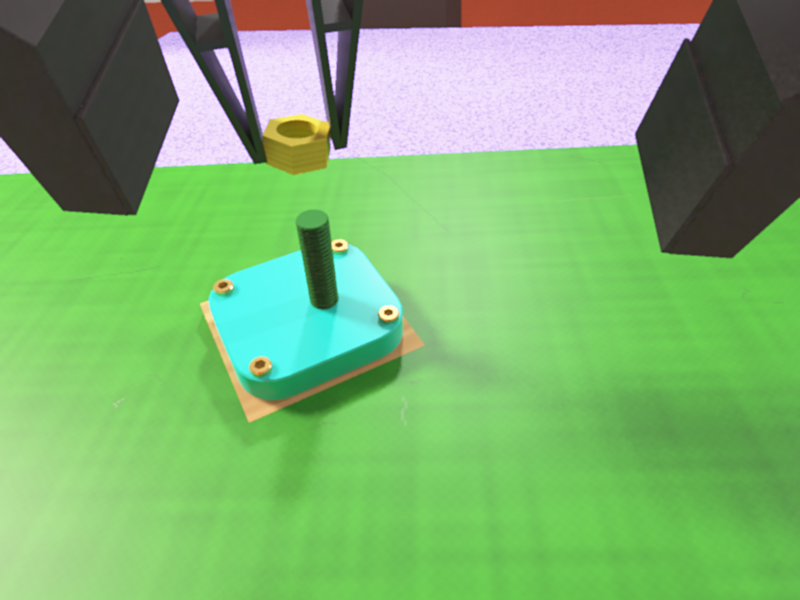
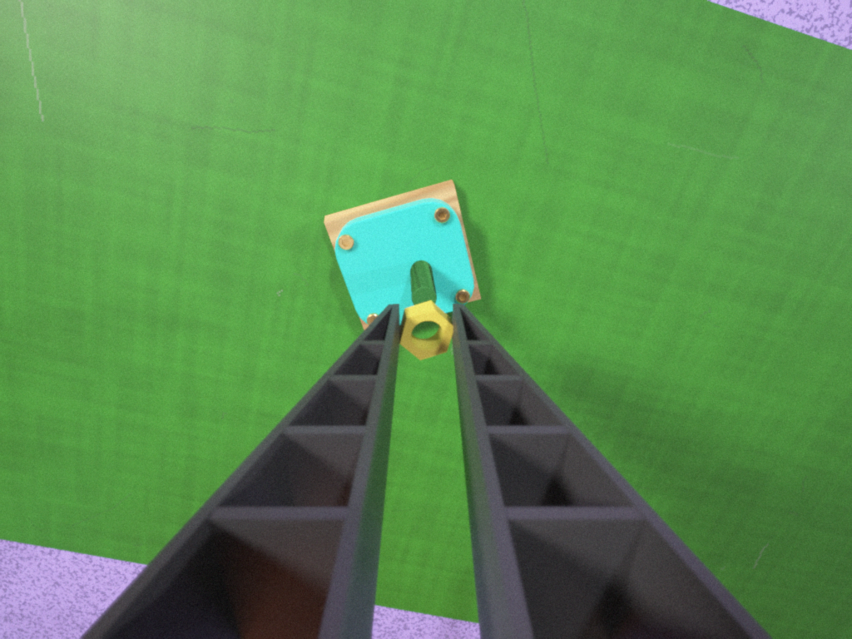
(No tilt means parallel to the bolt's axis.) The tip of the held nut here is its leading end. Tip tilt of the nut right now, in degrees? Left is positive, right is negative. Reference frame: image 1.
+5°

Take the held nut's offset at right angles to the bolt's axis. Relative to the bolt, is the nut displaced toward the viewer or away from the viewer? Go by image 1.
Toward the viewer

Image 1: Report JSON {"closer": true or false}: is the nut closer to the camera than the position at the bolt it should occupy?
{"closer": true}

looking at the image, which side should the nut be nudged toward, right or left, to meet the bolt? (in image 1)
right

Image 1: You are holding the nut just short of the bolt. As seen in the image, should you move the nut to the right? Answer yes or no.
Yes

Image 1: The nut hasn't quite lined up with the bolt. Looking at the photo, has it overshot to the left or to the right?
It has overshot to the left.
